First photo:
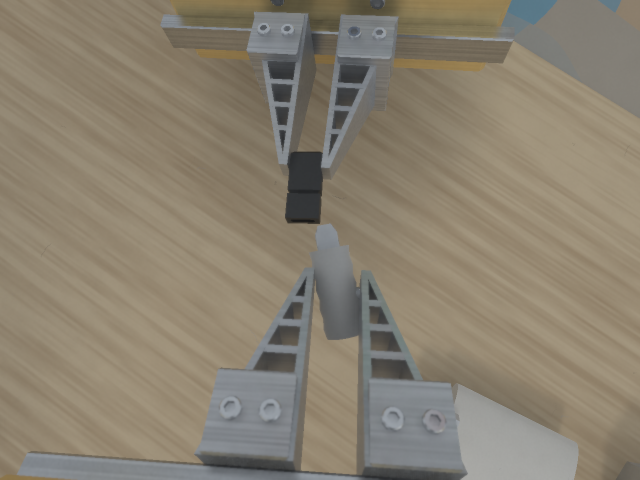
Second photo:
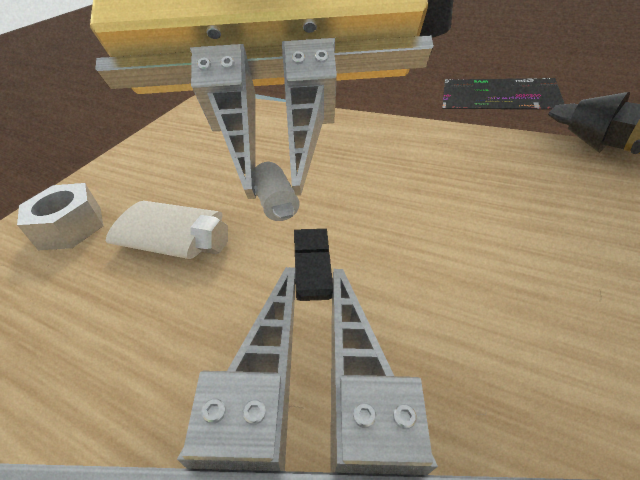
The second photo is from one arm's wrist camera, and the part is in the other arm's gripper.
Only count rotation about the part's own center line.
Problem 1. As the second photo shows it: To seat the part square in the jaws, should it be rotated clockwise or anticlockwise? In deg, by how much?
clockwise, 2°
